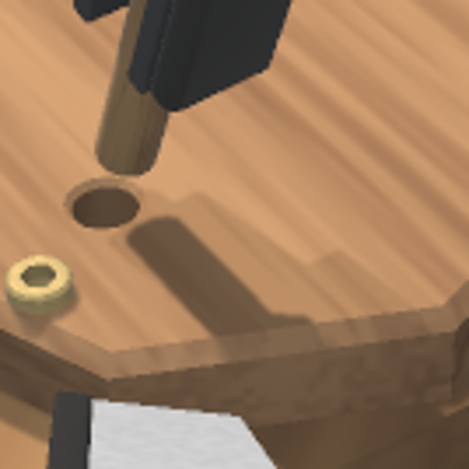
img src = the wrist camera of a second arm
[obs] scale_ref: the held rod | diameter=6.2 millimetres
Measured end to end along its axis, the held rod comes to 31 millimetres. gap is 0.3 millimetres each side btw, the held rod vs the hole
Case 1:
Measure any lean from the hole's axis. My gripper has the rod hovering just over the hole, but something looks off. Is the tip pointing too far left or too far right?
Too far left.

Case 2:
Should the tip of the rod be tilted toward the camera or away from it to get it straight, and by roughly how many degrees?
Toward the camera, 19°

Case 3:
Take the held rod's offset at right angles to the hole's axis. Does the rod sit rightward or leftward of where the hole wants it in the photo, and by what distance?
Rightward, 3 mm

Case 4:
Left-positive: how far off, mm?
-3 mm
